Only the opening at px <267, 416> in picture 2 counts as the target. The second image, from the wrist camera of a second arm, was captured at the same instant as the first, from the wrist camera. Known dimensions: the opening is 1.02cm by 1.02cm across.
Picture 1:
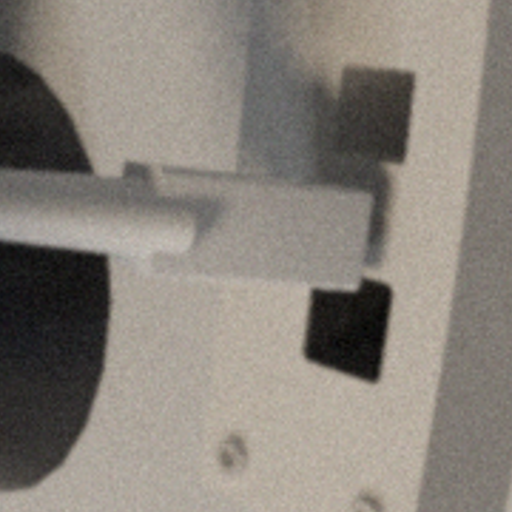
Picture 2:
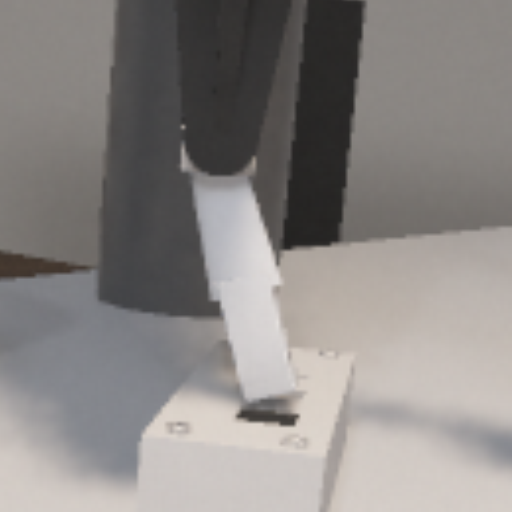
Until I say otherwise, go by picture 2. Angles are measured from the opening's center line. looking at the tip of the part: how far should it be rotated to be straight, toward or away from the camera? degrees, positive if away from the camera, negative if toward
+5°
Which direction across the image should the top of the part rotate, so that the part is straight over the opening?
Right
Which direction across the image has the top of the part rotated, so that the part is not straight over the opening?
Left
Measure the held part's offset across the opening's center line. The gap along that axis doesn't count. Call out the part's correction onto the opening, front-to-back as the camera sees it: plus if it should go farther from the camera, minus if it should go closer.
-10 mm
